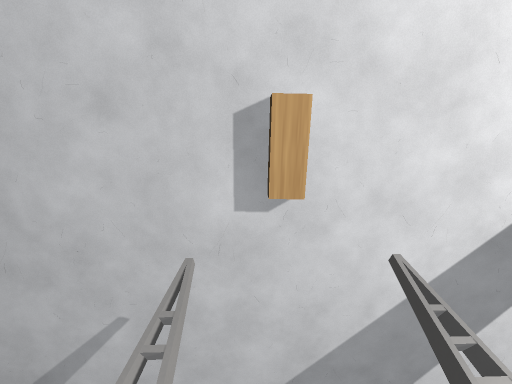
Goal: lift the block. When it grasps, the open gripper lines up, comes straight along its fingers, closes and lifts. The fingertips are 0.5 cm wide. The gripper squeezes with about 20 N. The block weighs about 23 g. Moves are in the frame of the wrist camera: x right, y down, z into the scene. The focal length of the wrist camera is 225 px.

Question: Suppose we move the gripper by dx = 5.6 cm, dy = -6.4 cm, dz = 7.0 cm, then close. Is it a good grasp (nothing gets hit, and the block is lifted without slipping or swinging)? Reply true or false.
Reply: false

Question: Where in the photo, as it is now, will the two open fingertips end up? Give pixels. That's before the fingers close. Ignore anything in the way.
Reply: [288, 152] and [407, 151]
